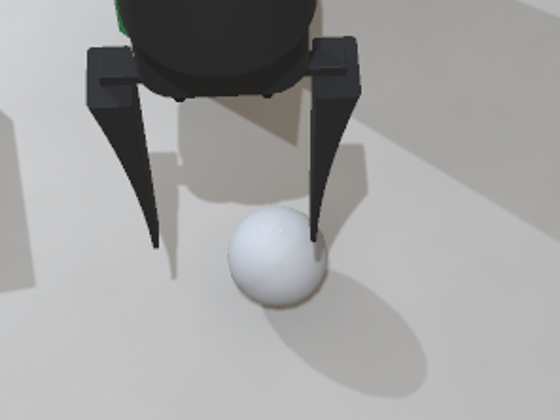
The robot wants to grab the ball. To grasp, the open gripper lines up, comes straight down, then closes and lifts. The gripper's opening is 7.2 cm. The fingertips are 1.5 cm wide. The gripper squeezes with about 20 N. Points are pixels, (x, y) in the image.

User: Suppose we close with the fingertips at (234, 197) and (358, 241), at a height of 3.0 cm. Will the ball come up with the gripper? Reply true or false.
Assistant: false
